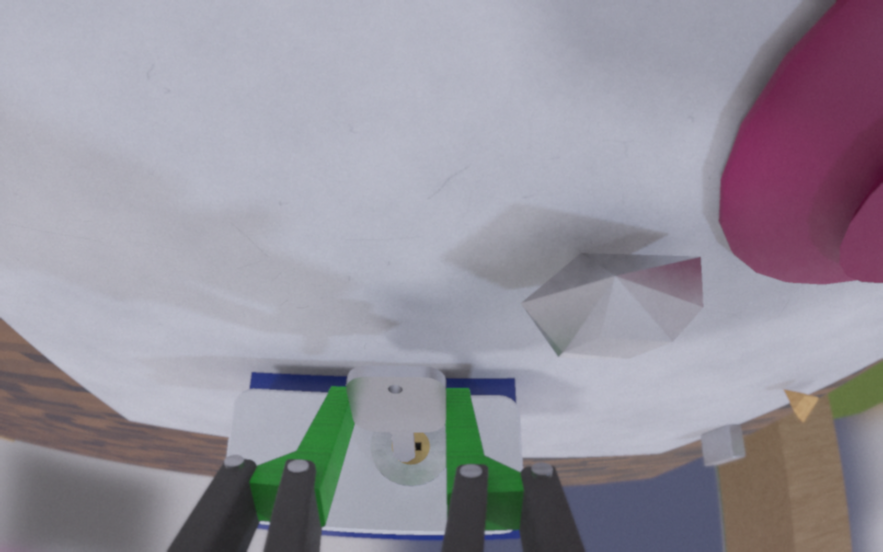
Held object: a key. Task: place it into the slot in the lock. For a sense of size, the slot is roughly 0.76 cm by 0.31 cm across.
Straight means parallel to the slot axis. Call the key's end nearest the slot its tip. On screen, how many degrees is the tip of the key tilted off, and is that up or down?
20°, down
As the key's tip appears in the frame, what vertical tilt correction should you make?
Tip tilted up
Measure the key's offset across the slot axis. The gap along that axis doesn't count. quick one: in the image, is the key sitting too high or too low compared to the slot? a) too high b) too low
b
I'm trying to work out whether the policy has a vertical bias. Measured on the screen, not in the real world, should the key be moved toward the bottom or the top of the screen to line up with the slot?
Top
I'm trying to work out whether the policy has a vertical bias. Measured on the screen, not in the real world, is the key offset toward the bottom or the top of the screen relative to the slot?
Bottom
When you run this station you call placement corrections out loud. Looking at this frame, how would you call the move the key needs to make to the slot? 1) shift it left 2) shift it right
2
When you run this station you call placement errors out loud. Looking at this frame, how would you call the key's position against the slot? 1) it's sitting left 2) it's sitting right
1
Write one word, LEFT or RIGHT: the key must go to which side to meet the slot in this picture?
RIGHT
